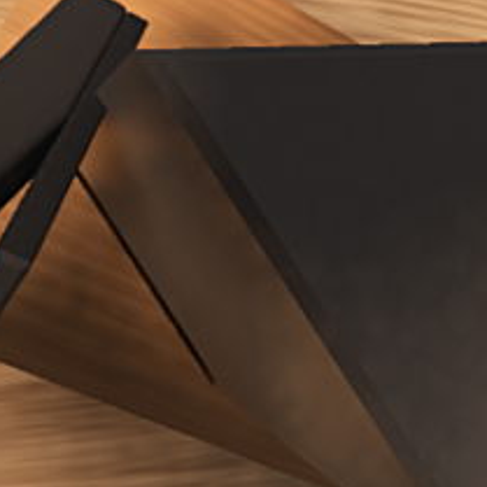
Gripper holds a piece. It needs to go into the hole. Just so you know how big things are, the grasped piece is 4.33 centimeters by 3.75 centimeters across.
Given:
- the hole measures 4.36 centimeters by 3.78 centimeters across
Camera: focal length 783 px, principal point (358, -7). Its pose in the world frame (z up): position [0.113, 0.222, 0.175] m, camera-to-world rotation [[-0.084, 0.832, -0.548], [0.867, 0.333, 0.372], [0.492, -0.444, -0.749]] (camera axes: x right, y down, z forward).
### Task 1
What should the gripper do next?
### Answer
It's lined up and straight, so guide it straight in.

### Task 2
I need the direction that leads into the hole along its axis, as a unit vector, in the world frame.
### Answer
[-0.25, 0.05, -0.97]

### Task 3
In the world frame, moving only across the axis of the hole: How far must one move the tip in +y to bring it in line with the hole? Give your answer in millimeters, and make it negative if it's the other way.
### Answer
0.0

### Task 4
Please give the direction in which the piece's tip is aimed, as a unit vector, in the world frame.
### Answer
[-0.25, 0.05, -0.97]
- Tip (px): (214, 210)
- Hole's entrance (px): (203, 210)
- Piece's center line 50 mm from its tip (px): (352, 213)
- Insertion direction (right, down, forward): [-0.41, 0.24, 0.88]

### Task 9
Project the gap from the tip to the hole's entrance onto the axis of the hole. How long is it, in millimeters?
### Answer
Hard to tell from nearly end-on: roughly 1 to 15 mm. A side view would settle it.
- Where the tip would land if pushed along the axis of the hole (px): (203, 210)
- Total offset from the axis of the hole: 0.0 mm
